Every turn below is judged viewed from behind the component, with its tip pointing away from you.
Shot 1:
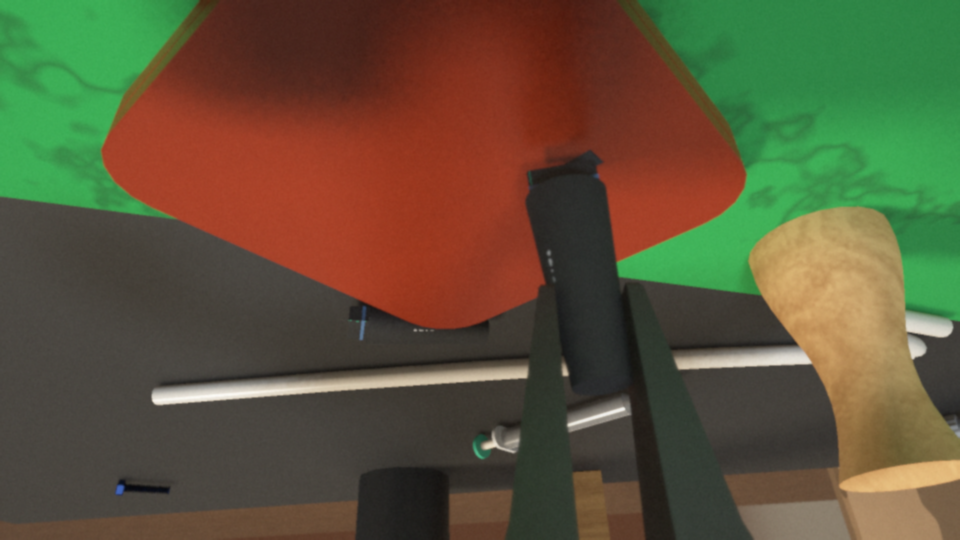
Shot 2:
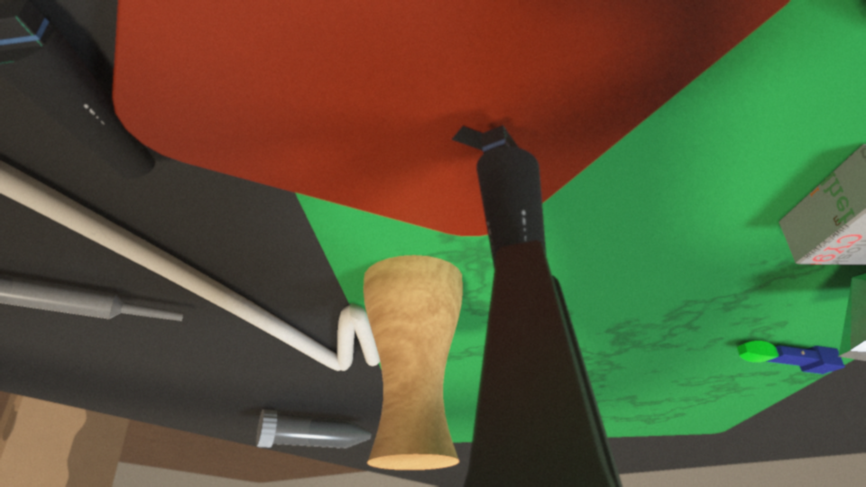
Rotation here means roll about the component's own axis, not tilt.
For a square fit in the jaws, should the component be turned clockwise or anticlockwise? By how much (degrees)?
clockwise, 8°
